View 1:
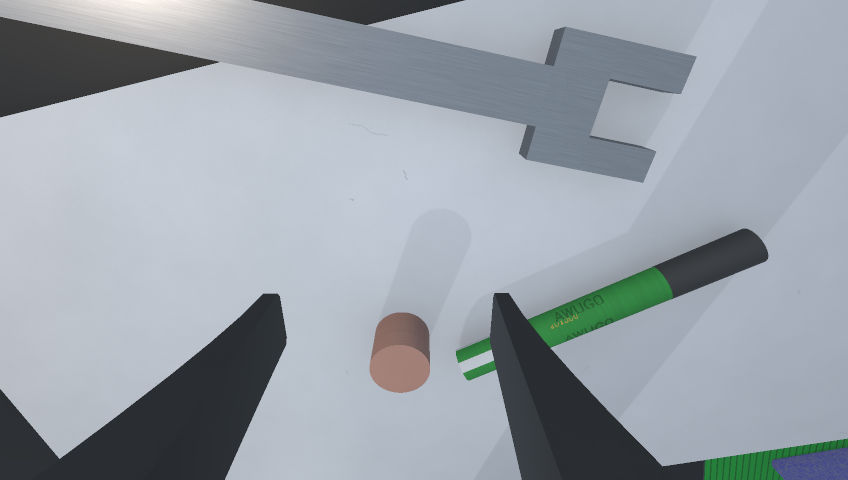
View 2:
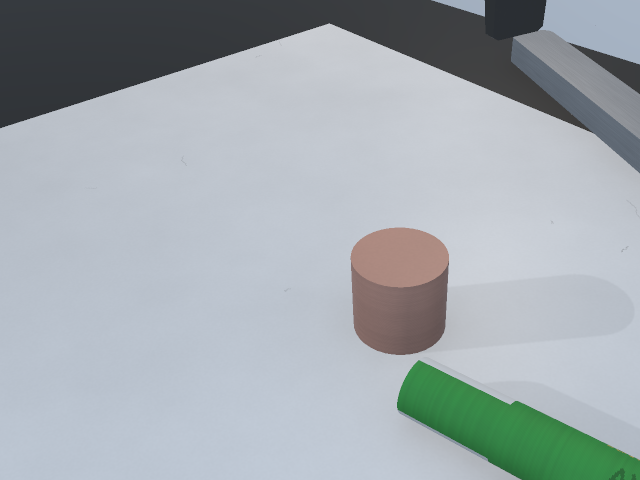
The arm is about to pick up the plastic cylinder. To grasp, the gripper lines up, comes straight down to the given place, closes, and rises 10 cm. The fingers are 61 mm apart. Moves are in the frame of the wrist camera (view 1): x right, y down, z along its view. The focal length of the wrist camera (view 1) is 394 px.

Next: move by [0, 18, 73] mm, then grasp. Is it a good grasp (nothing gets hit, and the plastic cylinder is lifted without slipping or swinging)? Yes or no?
Yes

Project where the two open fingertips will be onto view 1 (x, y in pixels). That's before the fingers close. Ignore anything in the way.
[337, 324] and [465, 324]

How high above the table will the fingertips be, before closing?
7 mm

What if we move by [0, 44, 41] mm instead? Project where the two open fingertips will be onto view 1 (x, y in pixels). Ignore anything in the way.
[320, 409] and [473, 408]

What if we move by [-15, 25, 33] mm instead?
[276, 365] and [437, 364]

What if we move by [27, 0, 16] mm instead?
[382, 307] and [565, 307]

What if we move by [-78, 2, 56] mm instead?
[149, 295] and [290, 295]

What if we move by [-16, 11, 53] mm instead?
[291, 319] and [433, 318]

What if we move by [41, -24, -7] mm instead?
[424, 234] and [644, 233]

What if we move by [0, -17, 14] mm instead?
[299, 257] and [484, 257]

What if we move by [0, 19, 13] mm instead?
[297, 368] and [484, 367]
